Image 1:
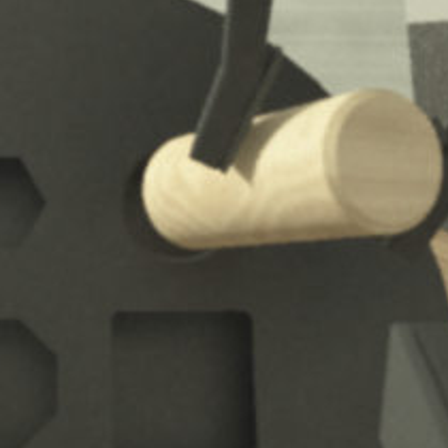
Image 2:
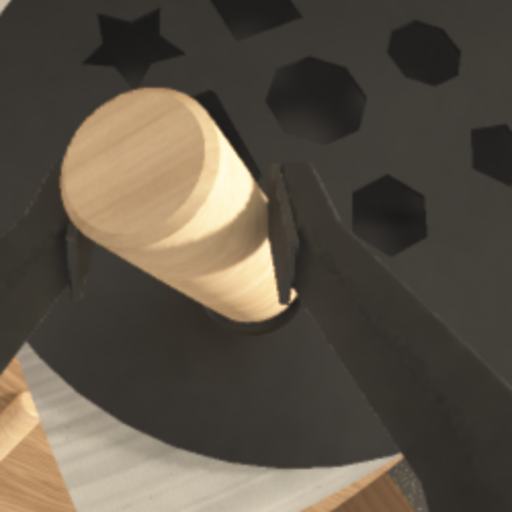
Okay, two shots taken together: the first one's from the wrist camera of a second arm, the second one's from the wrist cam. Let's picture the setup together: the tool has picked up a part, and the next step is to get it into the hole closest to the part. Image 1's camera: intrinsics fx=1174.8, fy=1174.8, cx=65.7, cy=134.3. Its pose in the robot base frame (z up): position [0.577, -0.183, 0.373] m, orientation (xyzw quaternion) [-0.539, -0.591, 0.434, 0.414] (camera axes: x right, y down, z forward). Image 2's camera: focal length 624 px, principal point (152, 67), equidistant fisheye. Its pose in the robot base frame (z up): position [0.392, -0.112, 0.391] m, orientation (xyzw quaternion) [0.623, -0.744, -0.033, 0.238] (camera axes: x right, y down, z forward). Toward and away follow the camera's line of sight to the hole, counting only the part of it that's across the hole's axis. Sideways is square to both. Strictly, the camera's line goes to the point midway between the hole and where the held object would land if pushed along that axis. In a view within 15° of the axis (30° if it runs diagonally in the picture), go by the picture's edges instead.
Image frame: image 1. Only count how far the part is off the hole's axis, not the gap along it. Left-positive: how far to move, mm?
1.5 mm
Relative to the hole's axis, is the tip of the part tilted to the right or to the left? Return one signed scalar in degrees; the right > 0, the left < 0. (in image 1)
-20
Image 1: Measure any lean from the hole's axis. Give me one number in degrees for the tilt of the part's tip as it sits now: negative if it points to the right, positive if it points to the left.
+20°
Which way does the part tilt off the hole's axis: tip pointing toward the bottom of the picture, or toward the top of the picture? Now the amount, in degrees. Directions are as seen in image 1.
6° up
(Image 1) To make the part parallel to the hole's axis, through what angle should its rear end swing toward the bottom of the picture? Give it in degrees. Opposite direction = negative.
-6
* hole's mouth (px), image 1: (178, 203)
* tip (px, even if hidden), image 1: (190, 192)
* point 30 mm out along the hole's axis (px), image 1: (194, 180)
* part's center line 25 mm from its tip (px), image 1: (237, 184)
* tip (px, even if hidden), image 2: (253, 271)
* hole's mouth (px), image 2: (252, 282)
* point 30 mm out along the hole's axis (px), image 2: (264, 254)
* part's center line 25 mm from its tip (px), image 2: (229, 250)
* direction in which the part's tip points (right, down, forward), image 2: [0.38, 0.51, 0.77]
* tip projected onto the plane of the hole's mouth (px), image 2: (247, 284)
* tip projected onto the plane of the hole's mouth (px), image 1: (183, 203)
